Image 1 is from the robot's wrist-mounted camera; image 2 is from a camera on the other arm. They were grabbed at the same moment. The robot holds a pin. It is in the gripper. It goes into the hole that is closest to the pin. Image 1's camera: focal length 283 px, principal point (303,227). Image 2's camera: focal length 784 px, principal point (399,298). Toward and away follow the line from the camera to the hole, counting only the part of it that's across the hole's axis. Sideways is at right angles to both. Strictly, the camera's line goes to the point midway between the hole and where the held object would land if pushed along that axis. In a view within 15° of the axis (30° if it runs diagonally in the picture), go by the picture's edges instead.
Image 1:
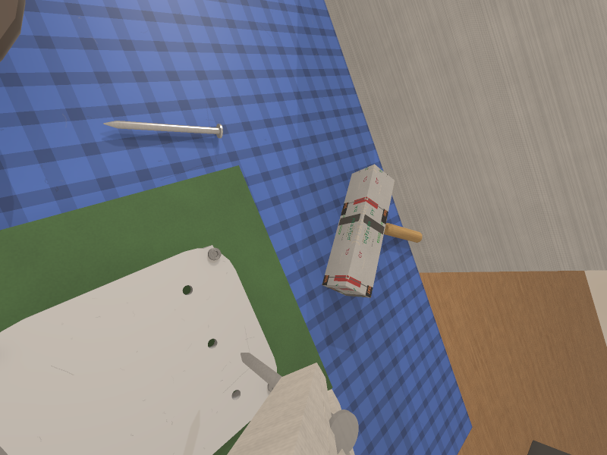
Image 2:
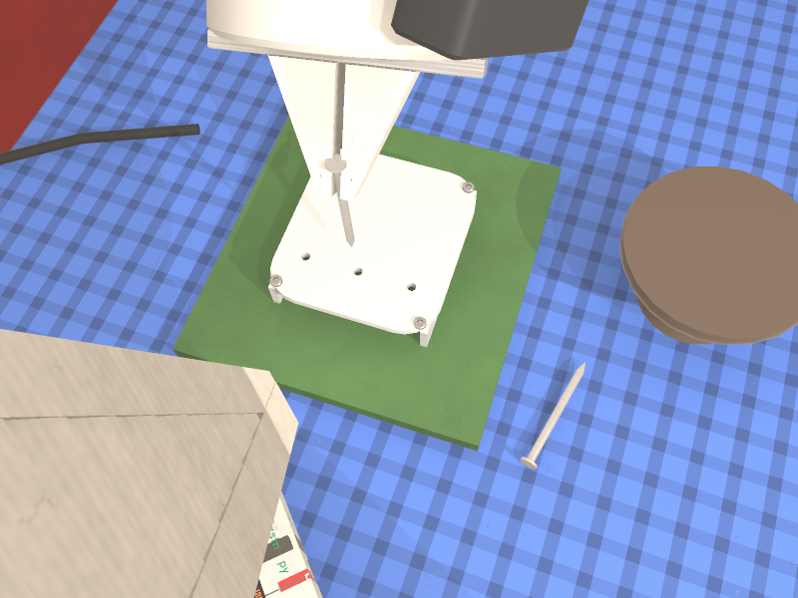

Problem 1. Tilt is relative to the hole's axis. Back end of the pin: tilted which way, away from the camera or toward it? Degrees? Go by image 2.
Away from the camera, 3°
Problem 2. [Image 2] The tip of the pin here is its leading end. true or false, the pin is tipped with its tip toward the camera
true
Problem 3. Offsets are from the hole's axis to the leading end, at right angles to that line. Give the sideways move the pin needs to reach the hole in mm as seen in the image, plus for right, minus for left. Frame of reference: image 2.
+0.9 mm
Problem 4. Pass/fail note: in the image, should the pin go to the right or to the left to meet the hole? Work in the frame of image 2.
To the right
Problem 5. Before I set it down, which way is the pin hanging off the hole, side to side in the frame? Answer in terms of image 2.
Left
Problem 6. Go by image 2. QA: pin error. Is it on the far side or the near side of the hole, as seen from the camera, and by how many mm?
Near side, 2.0 mm
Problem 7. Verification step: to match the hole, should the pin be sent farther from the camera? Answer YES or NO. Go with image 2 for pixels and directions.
YES
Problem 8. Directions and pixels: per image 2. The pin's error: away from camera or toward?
Toward the camera.
